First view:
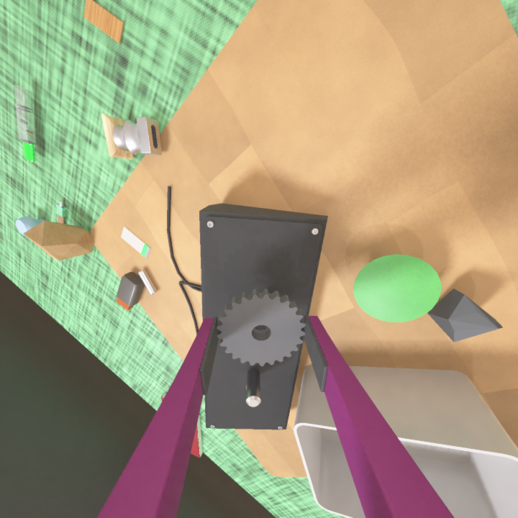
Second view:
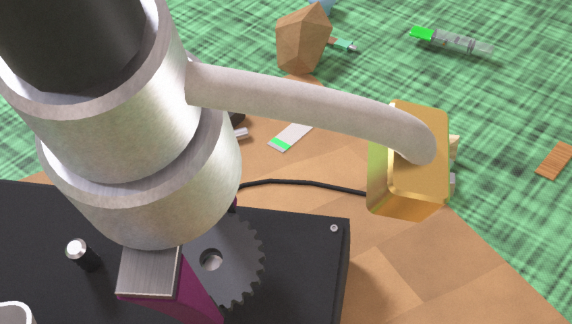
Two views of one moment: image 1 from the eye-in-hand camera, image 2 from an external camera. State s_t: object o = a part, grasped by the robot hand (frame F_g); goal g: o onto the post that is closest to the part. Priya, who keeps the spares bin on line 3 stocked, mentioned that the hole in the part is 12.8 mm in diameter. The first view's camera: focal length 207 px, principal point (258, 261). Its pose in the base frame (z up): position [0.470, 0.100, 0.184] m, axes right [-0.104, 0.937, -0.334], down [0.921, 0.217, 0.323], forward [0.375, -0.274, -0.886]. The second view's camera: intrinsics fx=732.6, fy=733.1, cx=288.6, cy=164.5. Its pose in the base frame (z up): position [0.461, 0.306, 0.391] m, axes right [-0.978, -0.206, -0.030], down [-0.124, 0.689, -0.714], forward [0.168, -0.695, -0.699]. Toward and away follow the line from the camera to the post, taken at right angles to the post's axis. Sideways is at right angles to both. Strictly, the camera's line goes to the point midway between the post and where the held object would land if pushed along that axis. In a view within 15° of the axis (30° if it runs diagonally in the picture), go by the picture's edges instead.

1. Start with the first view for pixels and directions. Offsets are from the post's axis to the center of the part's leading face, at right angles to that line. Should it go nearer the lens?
No

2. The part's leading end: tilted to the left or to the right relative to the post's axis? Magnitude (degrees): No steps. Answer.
0°

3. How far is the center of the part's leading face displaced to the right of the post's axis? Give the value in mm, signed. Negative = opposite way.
0
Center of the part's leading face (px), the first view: (261, 325)
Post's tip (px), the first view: (261, 324)
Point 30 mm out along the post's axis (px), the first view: (263, 359)
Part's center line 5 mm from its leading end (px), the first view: (261, 330)
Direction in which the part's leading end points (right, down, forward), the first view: [-0.02, -0.37, 0.93]
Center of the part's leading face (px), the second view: (213, 263)
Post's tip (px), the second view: (212, 264)
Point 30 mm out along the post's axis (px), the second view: (201, 247)
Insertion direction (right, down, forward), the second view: [0.09, 0.42, 0.90]
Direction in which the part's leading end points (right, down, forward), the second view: [0.09, 0.42, 0.90]
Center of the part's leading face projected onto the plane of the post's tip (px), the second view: (214, 264)
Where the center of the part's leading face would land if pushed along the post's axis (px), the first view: (260, 323)

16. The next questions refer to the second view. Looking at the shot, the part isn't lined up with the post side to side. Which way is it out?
Right

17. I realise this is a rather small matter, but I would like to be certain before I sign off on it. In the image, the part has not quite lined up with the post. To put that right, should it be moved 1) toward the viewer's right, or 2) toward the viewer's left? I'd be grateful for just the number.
2
